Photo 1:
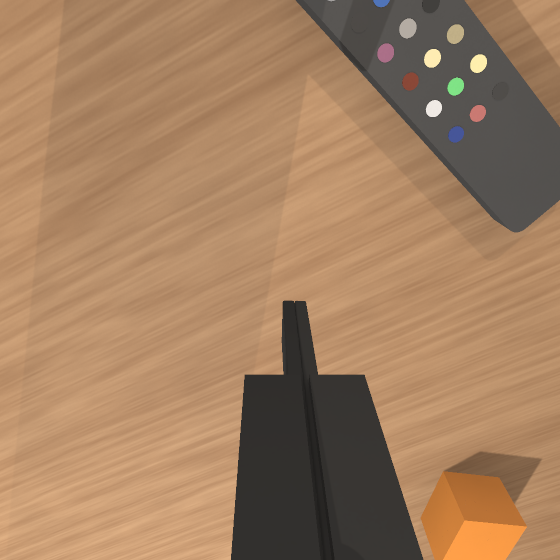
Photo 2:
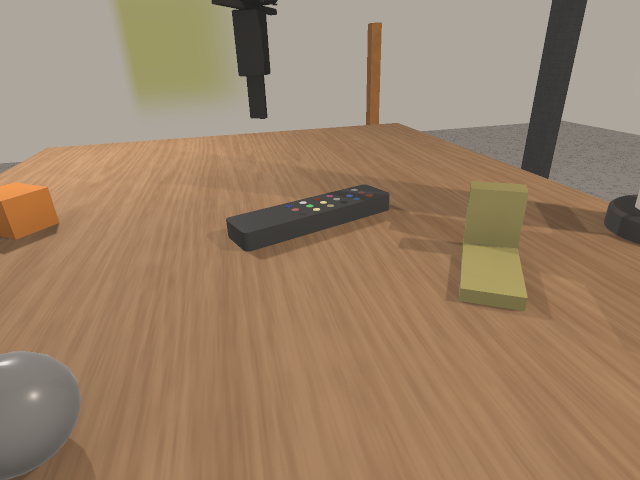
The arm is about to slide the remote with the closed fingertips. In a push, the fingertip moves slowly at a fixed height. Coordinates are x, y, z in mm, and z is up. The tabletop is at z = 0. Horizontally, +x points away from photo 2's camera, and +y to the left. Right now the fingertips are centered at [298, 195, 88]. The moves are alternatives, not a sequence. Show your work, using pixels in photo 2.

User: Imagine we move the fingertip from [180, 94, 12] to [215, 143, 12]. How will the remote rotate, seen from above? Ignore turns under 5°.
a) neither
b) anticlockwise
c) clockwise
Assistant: Center of mass: [313, 213]
Path: [361, 222] to [308, 209]
The line of the push goes through the center of mass.
That leaves almost no lever to turn it.
Answer: a

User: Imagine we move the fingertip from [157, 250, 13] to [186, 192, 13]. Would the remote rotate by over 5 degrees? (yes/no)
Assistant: Center of mass: [313, 213]
Path: [181, 236] to [253, 221]
Looking along the push, its line passes 1 mm left of the center of mass.
That leaves almost no lever to turn it.
Answer: no
